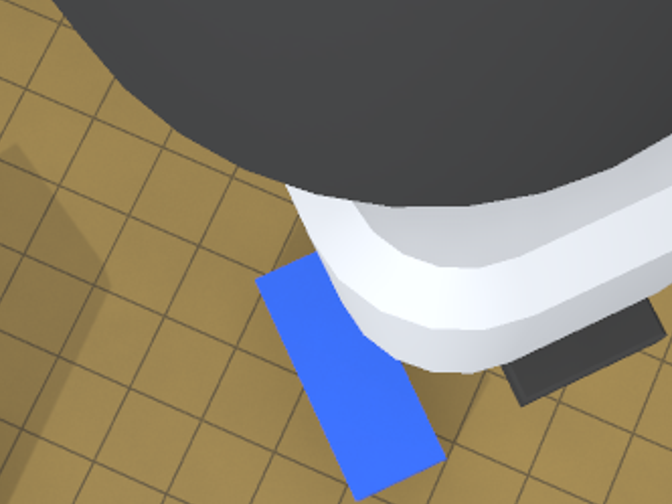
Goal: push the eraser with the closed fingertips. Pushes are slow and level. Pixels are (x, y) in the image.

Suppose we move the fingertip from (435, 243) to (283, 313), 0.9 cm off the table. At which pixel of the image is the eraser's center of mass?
(351, 371)

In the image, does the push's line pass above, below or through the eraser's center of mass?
Above it

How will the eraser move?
It slides, and turns counterclockwise by about 35° (seen from above).
